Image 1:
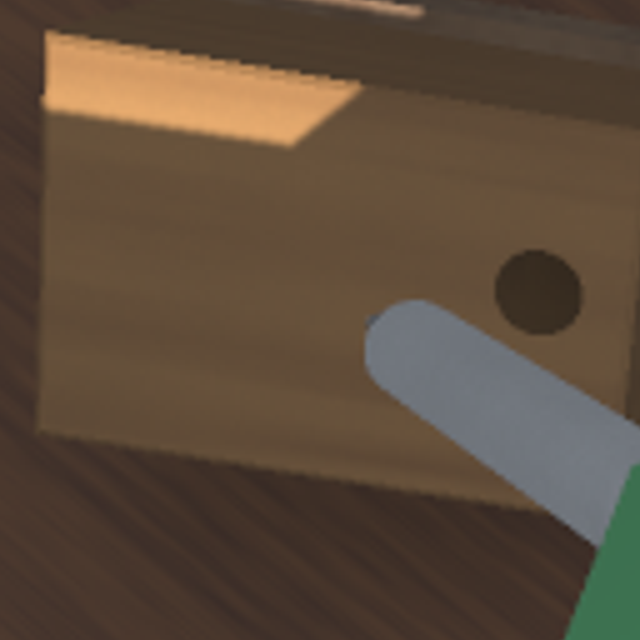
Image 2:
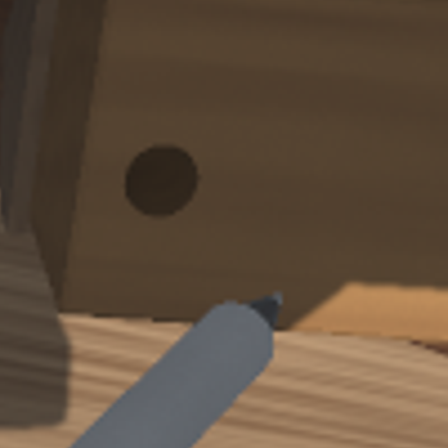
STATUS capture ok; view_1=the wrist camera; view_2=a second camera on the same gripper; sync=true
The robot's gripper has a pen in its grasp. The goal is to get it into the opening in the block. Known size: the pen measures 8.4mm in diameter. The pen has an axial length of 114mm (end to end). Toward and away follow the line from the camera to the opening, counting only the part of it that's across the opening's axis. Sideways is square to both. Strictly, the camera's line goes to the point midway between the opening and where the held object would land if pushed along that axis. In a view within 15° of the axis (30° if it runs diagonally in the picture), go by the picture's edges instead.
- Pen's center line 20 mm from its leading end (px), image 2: [208, 368]

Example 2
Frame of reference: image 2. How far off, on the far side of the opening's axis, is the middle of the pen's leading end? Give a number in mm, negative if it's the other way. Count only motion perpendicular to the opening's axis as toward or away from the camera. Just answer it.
7.5

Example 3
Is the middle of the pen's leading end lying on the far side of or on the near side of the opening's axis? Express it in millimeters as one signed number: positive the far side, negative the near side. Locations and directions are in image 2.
7.5
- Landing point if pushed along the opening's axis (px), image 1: [453, 252]
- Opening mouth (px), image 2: [161, 181]
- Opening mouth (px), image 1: [538, 293]
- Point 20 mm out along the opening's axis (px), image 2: [190, 239]

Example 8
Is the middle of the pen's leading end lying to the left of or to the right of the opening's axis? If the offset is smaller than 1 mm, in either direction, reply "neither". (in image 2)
Right
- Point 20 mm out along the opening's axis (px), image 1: [490, 342]
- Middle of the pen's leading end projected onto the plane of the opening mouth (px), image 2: [229, 209]

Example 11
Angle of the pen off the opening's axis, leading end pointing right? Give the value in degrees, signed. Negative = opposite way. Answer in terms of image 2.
29
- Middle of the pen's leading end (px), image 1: [370, 320]
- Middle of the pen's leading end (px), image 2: [279, 296]
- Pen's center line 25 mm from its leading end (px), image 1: [461, 381]
